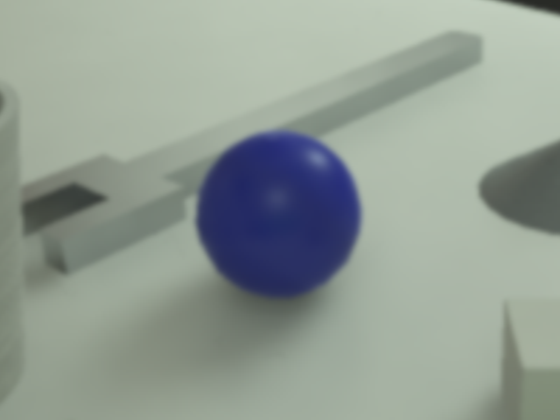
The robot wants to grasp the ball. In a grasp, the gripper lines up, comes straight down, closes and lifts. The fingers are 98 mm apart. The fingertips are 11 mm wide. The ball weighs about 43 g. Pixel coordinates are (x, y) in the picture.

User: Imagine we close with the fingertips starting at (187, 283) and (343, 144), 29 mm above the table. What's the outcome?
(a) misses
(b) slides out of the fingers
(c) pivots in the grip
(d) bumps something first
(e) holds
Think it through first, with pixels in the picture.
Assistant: Way in: clear.
The fingers overlap it by 22 mm from their tips.
Width at the pads: 50 mm
Once gripped, the pads press on it about 10° from head-on.
Weight: about 43 g
Center of mass: (279, 214), 0 mm horizontally from the middle of where it's gripped
The pads can hold that.
Answer: e
